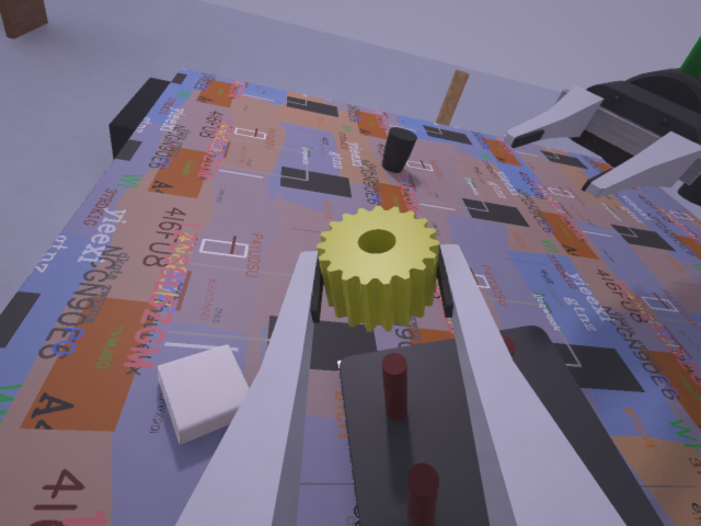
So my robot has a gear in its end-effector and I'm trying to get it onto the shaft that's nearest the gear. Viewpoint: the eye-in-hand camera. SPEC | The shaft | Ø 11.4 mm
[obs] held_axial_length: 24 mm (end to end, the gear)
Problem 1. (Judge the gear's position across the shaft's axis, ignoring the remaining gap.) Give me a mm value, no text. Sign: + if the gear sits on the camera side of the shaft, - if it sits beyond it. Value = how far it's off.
-4.3
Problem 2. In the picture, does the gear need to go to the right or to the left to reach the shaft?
It needs to go to the right.
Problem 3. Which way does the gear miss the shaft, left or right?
left
